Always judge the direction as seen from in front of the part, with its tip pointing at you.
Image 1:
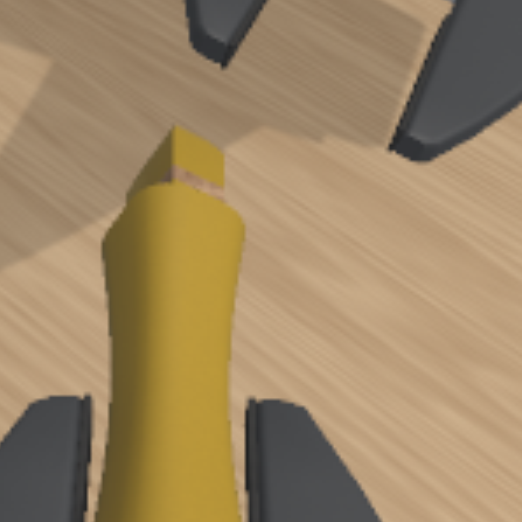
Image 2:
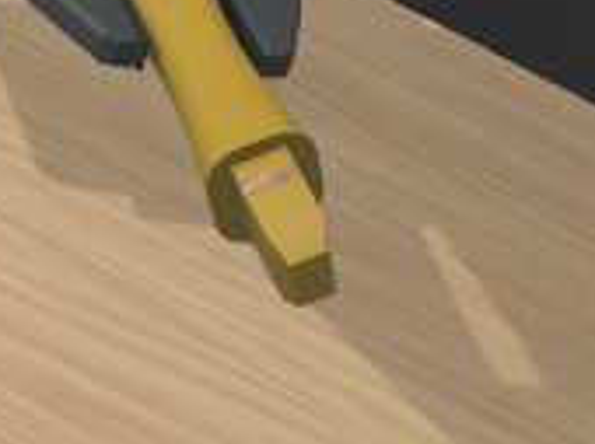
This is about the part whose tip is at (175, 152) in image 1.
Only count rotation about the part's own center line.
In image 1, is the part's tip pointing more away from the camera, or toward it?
away
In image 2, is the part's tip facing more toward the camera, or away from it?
toward
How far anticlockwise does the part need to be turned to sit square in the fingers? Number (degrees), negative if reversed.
-29
